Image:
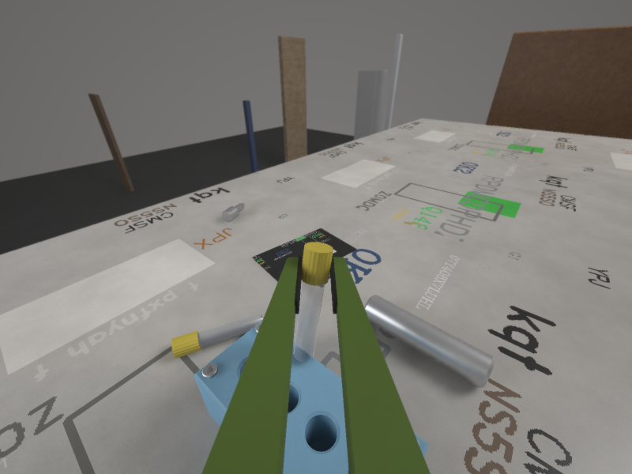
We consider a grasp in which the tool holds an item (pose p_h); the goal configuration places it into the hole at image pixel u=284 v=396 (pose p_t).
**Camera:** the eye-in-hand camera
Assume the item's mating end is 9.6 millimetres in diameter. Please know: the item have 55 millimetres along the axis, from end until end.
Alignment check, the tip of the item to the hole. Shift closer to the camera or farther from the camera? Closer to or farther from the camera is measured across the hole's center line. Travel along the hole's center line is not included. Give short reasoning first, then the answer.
Lower end at [303, 355], hole at [284, 396]
Gap along the axis ≈ 1.3 mm
Pushed straight in, it lands at [303, 356]
Its miss has a component of 36.9 px farther from the camera
Scale that way ≈ 2.13 px/mm
Offset = 36.9 / 2.13 = 17.3 mm
Answer: Closer

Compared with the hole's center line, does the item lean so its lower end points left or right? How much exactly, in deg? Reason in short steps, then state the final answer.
Lower end at [303, 355]
50 mm back along its center line: [317, 258]
If it were straight, that would be at [300, 272]
The difference has a component of 20.2 px right
At about 2.52 px/mm, that's 20.2 / 2.52 = 8.0 mm
Its rear end leans asin(8.0 / 50) = 9° that way, so its lower end points left
Answer: 9° left

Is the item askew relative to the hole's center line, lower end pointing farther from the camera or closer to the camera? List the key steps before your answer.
If it were straight, the item would be seen about 35° from end-on
It's seen about 48° from end-on
Its rear end leans 48 - 35 = 13° farther from the camera, so its lower end points closer to the camera
Answer: Closer
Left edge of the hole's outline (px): [269, 398]
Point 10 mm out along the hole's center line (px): [282, 383]
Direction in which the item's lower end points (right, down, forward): [-0.13, 0.94, 0.32]
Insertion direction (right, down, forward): [0.00, 0.85, 0.53]
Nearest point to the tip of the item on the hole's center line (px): [283, 395]
